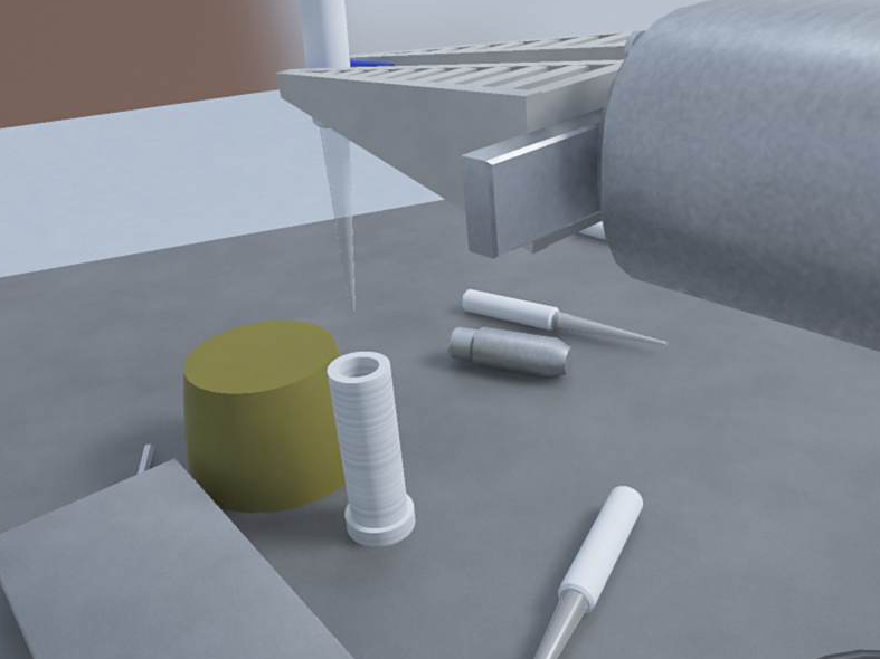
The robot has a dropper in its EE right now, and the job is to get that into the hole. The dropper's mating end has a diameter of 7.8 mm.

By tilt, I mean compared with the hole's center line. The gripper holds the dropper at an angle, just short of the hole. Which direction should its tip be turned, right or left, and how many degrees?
Right, 2.2 degrees

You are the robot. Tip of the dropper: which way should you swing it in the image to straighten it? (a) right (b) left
a

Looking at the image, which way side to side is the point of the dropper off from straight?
Left

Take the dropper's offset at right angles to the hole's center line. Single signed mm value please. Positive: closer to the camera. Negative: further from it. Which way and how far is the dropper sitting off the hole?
1.7

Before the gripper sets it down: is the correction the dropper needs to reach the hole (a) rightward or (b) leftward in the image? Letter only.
b

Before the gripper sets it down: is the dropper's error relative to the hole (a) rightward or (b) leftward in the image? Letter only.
a

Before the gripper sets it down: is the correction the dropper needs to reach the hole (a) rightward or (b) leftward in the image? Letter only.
b
